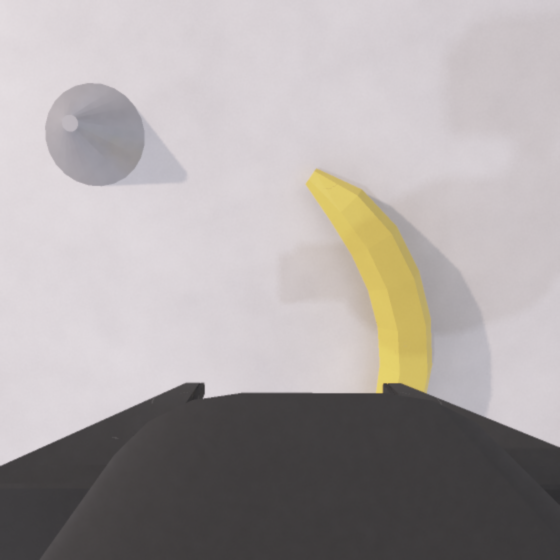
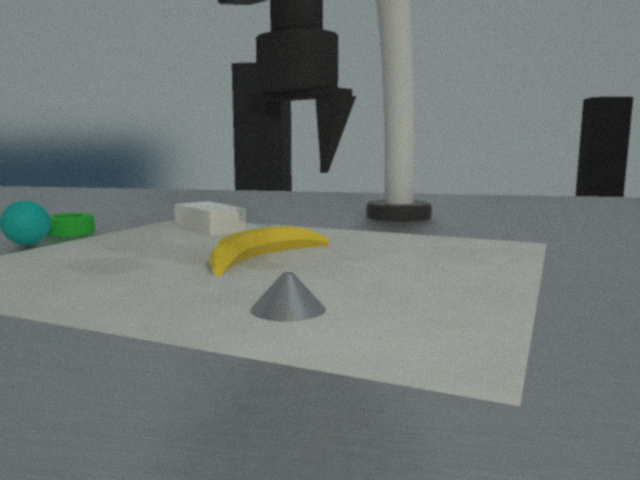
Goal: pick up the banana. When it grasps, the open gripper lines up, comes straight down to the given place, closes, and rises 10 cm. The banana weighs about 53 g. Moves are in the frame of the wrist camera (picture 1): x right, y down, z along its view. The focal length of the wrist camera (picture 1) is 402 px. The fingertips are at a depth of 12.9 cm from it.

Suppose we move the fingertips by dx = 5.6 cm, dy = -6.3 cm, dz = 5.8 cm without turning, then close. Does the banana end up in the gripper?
No

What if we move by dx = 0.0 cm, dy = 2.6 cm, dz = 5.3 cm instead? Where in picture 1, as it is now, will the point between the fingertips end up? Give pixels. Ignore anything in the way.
(289, 414)

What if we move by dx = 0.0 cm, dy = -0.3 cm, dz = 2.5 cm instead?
(291, 363)
